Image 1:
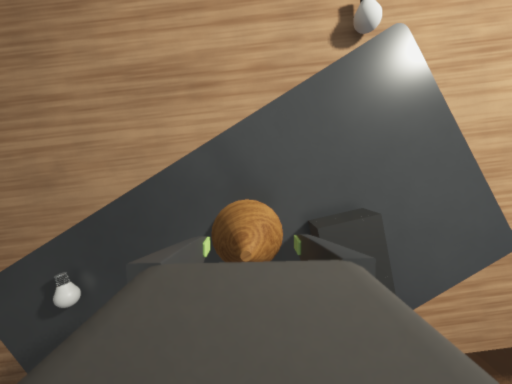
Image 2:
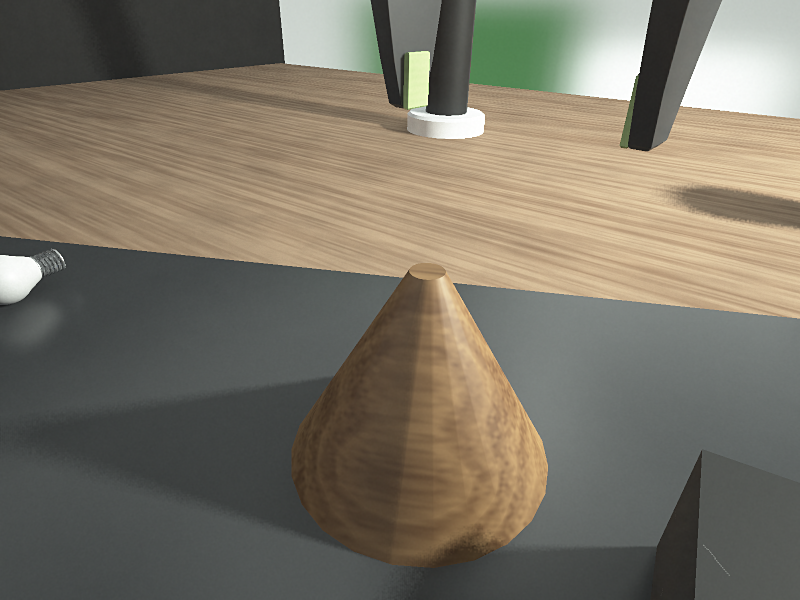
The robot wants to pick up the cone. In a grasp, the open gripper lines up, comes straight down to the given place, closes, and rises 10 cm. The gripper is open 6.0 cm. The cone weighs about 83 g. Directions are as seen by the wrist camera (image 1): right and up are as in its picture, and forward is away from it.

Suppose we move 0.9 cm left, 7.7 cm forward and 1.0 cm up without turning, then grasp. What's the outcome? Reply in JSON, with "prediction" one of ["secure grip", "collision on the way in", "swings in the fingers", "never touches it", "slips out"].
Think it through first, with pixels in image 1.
Open fingertips: (216, 217) and (272, 216)
Their height above the table: 2.4 cm
Way in: clear.
The fingers overlap it by 1.1 cm from their tips.
They meet a corner or a slope.
That's too steep for friction to hold.
Answer: {"prediction": "slips out"}

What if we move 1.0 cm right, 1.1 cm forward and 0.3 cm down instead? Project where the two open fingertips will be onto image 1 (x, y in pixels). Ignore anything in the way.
(226, 243) and (304, 242)

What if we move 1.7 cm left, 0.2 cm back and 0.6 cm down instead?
(185, 252) and (270, 251)
